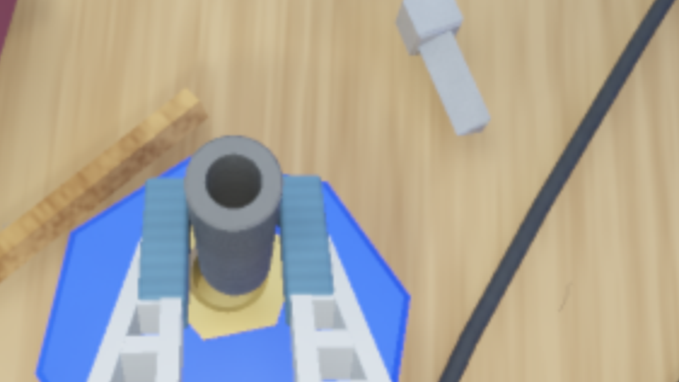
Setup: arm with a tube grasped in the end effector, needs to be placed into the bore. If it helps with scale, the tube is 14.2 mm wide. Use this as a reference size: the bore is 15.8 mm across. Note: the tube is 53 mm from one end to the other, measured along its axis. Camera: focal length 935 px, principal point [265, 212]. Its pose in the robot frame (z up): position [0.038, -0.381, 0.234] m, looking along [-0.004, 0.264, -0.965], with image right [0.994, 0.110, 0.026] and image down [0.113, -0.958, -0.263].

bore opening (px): [227, 270]
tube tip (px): [235, 260]
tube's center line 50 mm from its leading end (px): [233, 187]
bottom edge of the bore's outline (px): [226, 305]
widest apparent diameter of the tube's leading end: 72 px
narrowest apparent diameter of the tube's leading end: 70 px
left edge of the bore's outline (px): [191, 270]
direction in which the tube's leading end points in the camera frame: [-0.03, 0.26, 0.97]
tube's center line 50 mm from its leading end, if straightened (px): [233, 186]
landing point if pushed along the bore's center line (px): [235, 282]
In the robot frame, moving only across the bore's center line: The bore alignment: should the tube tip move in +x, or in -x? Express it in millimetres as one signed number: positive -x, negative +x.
2.2
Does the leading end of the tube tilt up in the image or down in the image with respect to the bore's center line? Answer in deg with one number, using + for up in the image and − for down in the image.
0.2
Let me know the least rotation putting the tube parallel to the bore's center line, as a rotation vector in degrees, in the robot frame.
[0, 0, 0]
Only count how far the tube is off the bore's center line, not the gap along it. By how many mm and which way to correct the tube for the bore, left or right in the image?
1.9 mm left
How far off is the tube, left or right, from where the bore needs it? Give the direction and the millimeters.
1.9 mm right
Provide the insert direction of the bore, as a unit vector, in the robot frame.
[0.00, 0.00, -1.00]
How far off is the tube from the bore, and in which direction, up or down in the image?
2.8 mm down
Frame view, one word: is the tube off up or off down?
down
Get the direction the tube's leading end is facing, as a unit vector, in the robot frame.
[0.00, 0.00, -1.00]
